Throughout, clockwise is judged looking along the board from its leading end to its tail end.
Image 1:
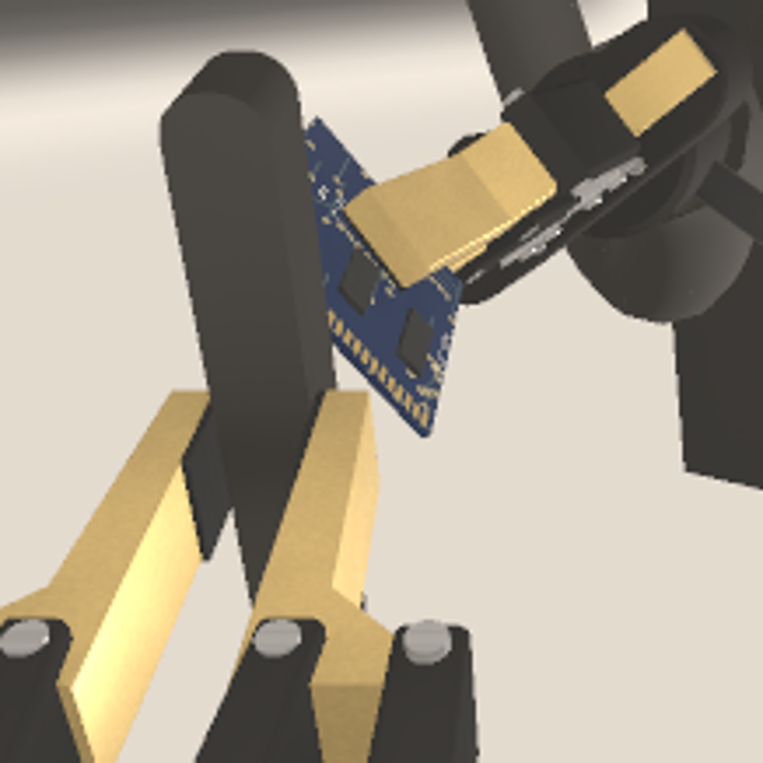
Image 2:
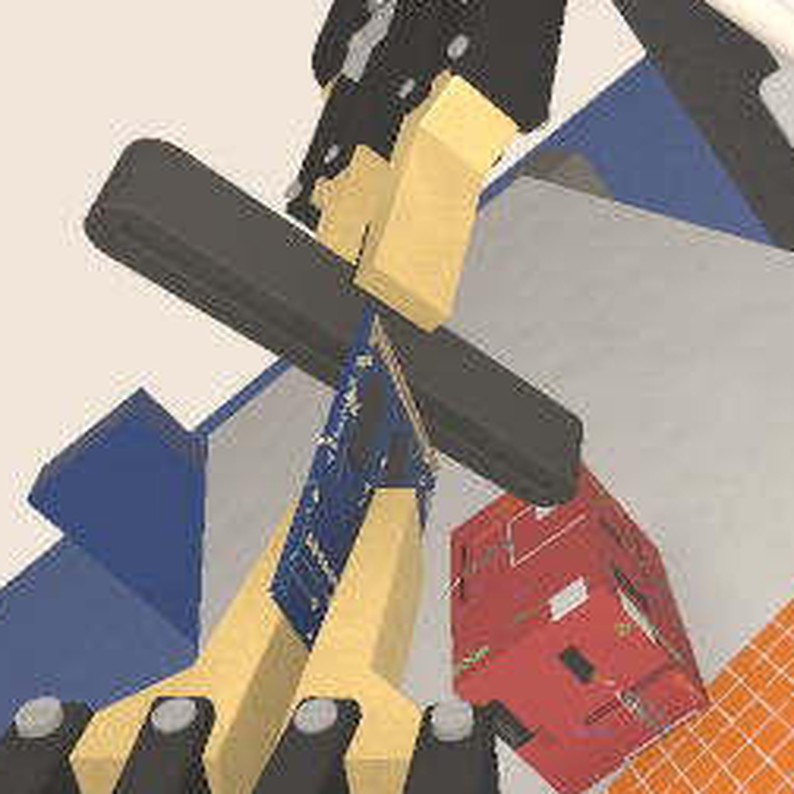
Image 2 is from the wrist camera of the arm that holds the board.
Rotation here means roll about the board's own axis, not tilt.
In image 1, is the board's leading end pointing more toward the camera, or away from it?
Toward
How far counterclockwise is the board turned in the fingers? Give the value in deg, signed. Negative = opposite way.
-6
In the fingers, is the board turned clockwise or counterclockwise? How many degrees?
Clockwise, 6°
